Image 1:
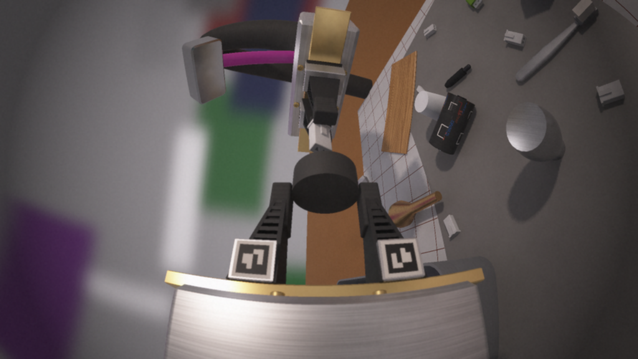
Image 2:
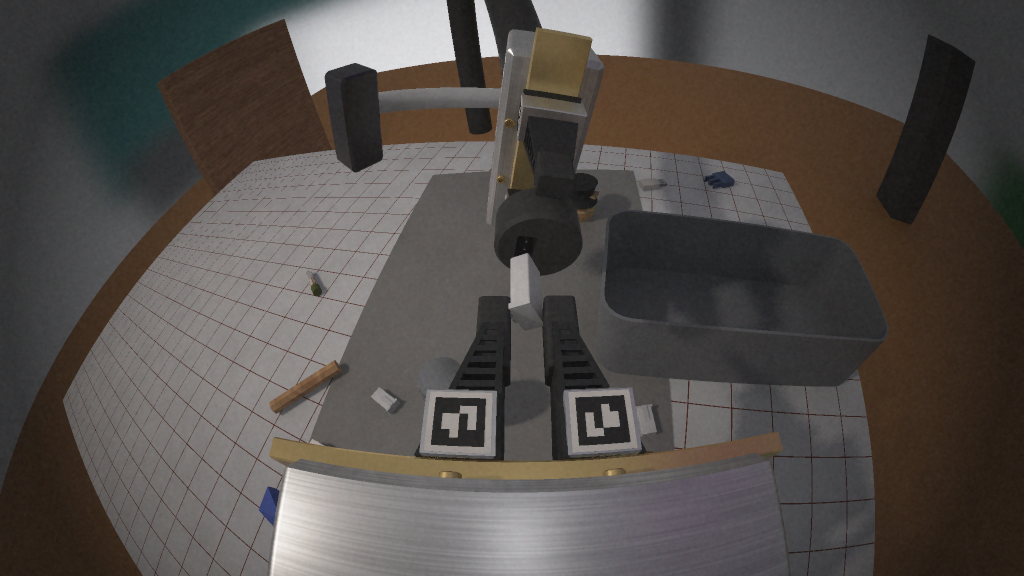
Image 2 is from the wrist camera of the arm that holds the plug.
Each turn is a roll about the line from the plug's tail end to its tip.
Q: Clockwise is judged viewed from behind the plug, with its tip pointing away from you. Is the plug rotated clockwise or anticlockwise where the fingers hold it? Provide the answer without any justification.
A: Anticlockwise
